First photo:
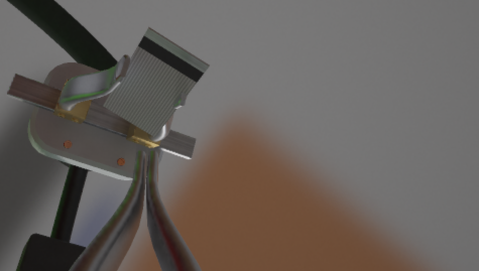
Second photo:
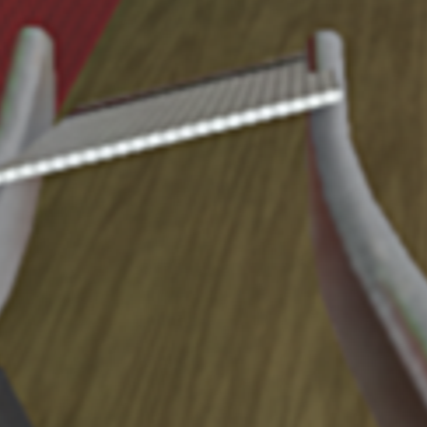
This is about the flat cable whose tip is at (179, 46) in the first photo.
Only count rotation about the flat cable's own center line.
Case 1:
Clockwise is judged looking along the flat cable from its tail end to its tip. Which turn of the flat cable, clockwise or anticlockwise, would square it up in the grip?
Clockwise

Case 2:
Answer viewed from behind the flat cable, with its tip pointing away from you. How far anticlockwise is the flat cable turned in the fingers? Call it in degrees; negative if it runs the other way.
14
